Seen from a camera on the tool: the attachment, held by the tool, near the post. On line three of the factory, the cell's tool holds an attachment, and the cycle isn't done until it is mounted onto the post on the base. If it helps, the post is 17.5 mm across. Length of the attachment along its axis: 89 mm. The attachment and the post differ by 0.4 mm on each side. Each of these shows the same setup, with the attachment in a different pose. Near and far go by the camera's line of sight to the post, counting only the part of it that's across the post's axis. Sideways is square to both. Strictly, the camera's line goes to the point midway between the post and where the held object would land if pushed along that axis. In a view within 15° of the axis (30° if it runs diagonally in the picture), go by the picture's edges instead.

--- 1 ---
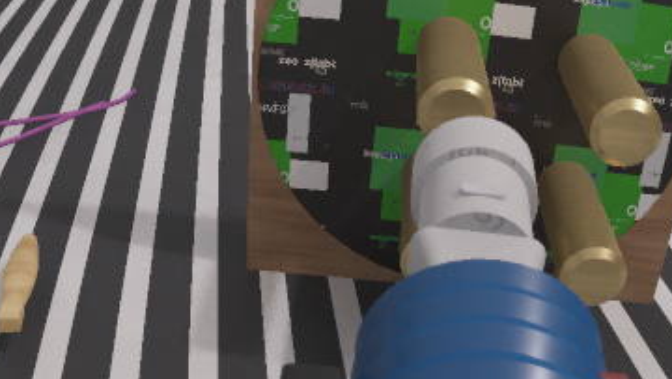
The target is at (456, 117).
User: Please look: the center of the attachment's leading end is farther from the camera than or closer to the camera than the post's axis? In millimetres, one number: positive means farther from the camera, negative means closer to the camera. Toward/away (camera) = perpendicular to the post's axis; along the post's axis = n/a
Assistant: 0.4
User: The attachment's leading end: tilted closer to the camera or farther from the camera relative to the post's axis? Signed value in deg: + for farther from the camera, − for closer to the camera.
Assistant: -3
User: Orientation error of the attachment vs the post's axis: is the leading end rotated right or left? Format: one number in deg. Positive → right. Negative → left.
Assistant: 3
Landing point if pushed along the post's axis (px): (465, 117)

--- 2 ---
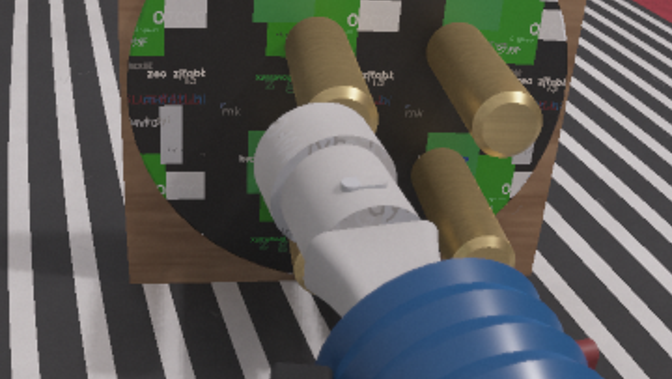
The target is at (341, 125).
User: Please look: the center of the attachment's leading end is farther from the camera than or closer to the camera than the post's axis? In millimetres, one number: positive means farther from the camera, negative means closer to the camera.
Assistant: -10.4
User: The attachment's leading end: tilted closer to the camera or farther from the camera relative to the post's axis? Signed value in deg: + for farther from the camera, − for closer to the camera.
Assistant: -7
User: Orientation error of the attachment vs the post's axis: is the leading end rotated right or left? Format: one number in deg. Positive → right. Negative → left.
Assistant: -9
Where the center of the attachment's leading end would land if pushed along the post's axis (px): (298, 93)

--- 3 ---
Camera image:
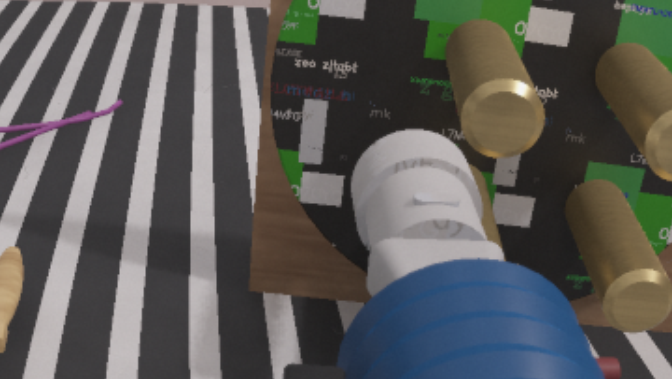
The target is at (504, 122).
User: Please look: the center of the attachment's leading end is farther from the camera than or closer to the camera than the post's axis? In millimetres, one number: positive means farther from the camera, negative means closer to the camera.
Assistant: 5.5
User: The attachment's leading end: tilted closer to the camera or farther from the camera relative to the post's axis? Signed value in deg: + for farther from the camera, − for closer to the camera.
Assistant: -4
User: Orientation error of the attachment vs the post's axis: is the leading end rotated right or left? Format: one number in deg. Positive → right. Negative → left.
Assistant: -5
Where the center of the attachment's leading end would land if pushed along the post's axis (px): (409, 166)

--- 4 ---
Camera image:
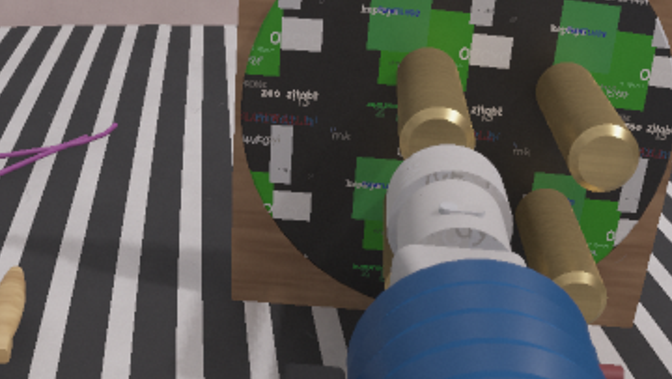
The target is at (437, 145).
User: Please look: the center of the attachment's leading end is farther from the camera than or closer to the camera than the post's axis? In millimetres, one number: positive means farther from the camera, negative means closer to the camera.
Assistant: 0.0
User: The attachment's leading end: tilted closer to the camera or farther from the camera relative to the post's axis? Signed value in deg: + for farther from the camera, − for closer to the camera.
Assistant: 0
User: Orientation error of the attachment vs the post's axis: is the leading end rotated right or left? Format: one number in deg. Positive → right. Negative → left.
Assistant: 0
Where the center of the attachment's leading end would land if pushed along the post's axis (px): (437, 145)

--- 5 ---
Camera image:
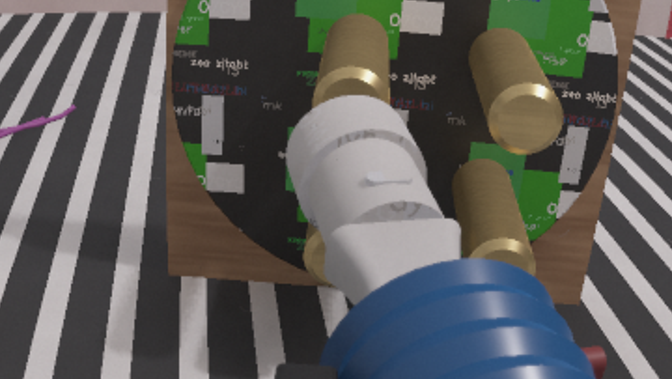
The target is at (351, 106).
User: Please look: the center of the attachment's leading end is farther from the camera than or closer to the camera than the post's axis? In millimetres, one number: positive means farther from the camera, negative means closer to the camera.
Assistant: -2.4
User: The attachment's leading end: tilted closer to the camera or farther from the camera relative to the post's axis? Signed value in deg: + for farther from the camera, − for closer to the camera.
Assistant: -9
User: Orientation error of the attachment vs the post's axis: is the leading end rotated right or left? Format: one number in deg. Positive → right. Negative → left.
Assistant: -16
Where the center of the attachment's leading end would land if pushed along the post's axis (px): (351, 96)

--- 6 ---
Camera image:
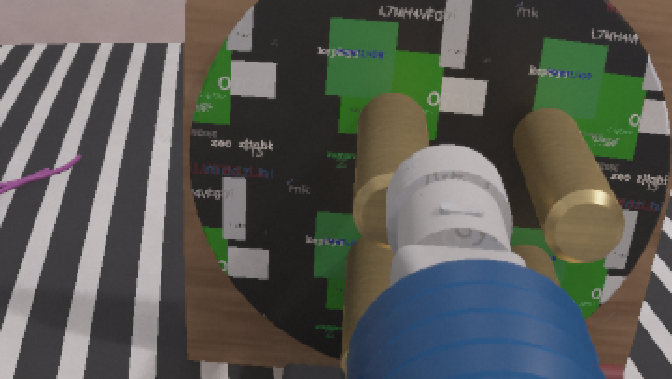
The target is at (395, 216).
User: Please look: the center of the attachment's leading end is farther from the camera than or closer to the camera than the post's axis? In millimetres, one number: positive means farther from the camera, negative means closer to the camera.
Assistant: -3.0
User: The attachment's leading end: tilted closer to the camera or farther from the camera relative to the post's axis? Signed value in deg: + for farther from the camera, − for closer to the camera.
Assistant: 0
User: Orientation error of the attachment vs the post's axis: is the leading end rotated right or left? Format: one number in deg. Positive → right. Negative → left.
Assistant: 0
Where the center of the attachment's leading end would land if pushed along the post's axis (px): (445, 198)

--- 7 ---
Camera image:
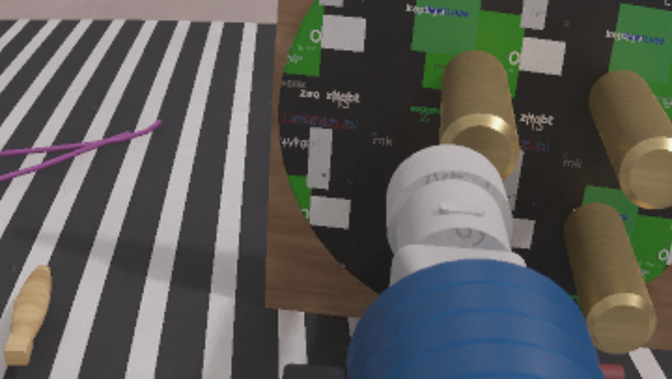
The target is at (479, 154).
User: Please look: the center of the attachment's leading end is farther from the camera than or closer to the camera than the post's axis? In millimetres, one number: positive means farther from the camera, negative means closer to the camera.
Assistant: 3.1
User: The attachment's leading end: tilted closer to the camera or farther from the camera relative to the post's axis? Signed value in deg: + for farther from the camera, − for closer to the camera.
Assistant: -1
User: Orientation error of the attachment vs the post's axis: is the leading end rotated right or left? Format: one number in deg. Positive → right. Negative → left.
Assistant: -4
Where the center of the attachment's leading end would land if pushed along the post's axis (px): (446, 169)

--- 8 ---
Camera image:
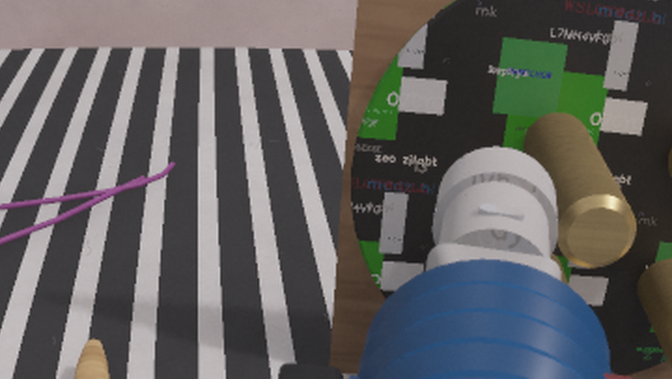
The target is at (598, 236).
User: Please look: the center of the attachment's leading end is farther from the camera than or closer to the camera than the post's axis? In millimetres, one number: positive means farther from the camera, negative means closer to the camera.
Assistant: -16.9
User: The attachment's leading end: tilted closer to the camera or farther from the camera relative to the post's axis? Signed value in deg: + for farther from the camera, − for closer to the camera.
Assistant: 3
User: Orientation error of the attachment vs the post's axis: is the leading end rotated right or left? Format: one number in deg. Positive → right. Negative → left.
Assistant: 7
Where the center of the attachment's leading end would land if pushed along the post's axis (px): (495, 196)
